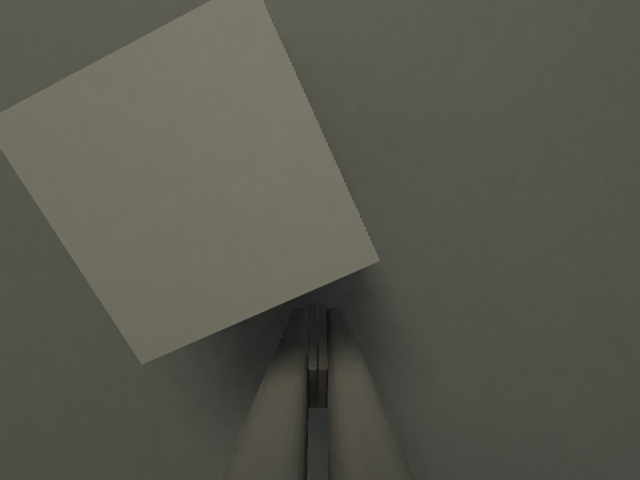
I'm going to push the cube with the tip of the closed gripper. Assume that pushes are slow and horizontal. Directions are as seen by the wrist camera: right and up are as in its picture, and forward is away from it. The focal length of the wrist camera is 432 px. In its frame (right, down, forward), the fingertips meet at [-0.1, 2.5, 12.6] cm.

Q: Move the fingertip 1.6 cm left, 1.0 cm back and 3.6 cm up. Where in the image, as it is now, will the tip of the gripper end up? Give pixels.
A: [256, 199]

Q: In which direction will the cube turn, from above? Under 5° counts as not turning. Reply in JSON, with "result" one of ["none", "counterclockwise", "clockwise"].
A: {"result": "none"}
